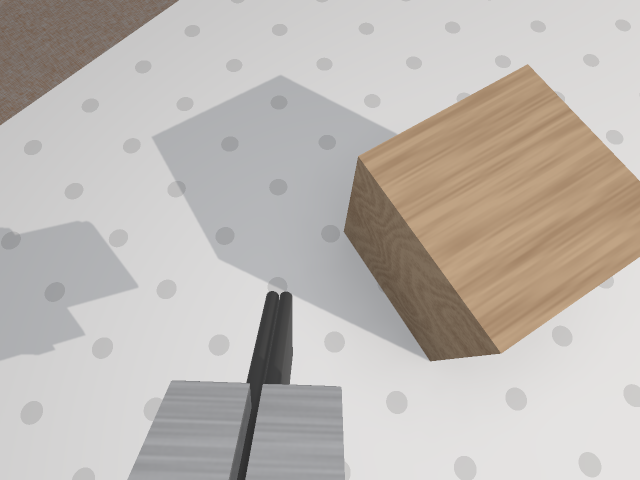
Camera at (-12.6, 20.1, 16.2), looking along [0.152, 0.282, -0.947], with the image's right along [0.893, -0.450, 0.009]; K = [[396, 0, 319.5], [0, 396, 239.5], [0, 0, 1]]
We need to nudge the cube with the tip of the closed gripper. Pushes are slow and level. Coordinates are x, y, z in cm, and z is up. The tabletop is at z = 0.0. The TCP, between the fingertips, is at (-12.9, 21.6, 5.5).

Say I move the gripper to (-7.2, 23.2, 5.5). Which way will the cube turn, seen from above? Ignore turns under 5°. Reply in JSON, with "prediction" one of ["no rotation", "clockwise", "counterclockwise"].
{"prediction": "clockwise"}

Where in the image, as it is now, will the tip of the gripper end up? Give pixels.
(432, 189)
